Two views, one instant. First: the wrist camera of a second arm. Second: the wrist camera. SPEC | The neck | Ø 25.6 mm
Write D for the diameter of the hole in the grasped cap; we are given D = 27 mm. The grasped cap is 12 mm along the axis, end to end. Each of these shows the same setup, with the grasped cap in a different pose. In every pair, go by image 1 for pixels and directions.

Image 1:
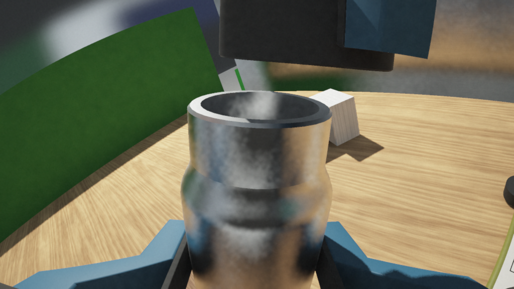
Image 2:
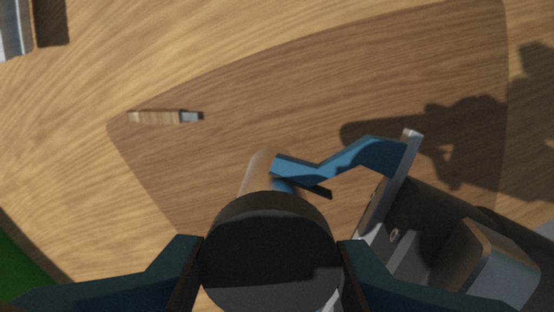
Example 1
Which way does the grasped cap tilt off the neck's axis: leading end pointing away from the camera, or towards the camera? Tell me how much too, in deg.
0 degrees
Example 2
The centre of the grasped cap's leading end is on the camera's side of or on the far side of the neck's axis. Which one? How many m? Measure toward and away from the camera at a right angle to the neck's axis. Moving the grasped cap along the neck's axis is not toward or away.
Far side, 0.0040 m
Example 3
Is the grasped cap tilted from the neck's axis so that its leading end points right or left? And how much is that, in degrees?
0 degrees
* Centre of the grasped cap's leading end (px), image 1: (306, 59)
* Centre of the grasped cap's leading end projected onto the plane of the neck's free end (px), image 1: (302, 101)

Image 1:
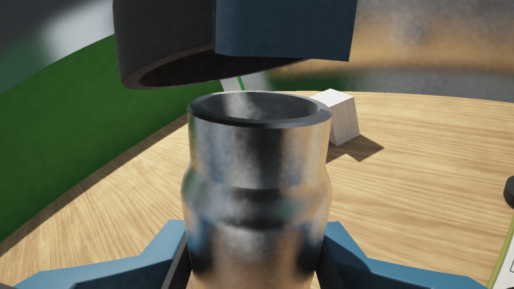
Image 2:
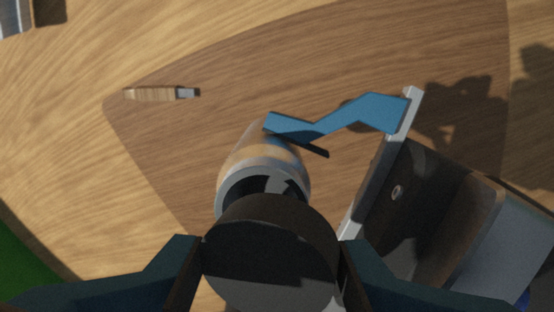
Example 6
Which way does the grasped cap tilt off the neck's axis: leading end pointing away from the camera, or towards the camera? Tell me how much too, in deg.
Towards, 13 degrees
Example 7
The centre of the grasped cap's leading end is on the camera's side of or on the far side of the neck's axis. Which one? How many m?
Camera's side, 0.0061 m
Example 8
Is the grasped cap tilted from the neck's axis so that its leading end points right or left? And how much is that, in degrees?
Right, 12 degrees
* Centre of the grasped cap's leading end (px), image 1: (230, 66)
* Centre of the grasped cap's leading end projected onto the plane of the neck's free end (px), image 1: (229, 110)

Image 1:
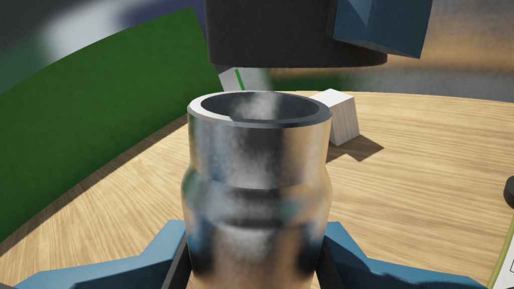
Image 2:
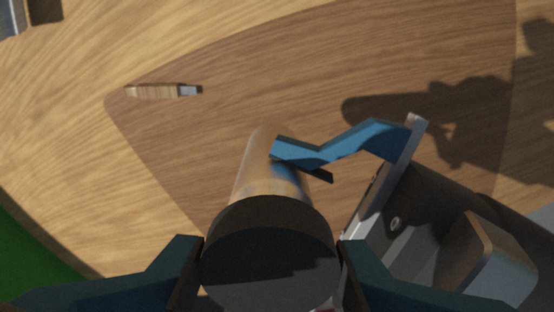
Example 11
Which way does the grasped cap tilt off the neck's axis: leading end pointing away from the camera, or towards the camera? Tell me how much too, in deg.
Away, 2 degrees
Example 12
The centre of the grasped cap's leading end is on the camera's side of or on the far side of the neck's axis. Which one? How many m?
Far side, 0.0030 m
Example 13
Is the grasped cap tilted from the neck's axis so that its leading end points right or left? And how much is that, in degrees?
Right, 5 degrees
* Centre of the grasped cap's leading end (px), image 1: (298, 57)
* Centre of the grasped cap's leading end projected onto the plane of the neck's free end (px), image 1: (294, 101)

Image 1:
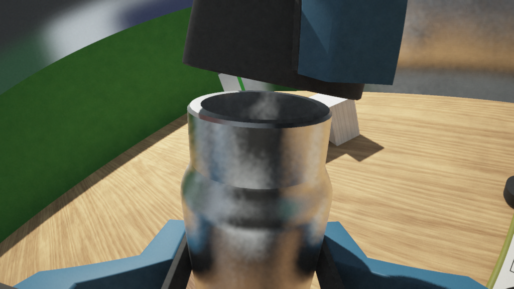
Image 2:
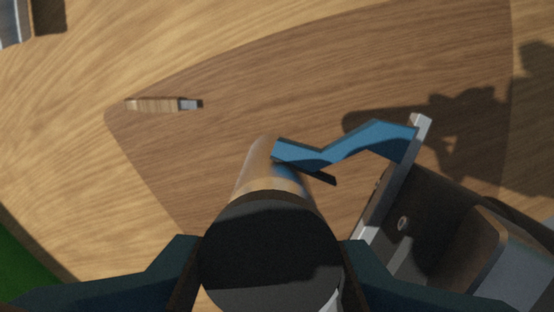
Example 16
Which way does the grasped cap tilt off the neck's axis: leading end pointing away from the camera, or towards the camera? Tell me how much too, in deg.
Towards, 4 degrees
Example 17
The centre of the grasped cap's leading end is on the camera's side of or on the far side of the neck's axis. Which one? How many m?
Far side, 0.0012 m
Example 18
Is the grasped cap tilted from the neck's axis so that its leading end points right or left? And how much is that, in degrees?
Left, 9 degrees
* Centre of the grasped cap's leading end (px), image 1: (272, 77)
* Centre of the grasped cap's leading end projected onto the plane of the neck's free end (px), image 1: (270, 101)

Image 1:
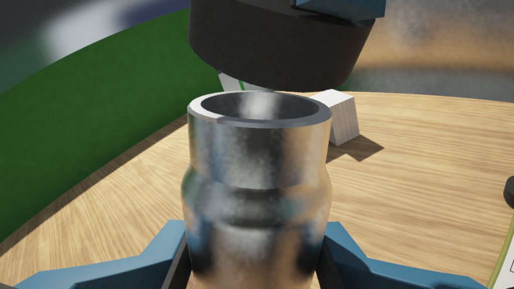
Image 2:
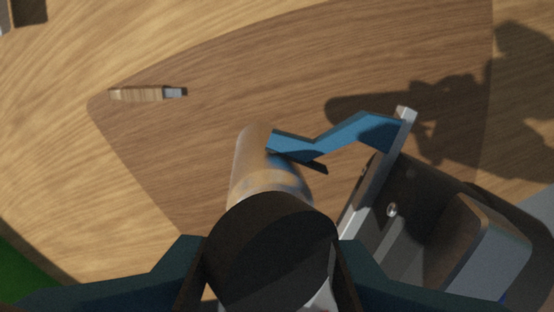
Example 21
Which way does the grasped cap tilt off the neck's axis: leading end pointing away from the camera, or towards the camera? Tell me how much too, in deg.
Away, 27 degrees
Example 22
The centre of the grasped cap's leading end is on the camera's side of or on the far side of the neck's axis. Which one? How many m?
Far side, 0.0058 m
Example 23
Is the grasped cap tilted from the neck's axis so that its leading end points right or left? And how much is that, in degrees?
Left, 10 degrees
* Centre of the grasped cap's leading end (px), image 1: (272, 41)
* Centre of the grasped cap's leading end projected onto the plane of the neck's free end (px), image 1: (269, 96)

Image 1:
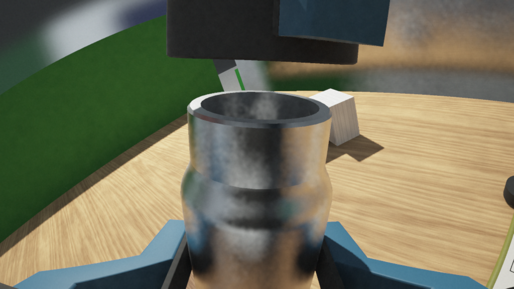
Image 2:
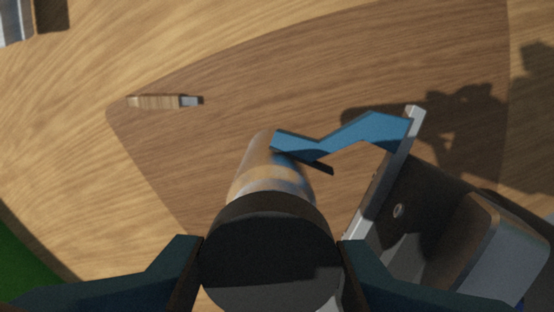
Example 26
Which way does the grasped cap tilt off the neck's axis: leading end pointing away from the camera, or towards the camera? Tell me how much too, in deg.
0 degrees
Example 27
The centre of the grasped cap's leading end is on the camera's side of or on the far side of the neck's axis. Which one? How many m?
0.0000 m
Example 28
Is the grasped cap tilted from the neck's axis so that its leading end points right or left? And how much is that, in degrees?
0 degrees
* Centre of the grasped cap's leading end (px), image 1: (262, 55)
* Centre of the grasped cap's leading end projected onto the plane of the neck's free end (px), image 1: (260, 102)
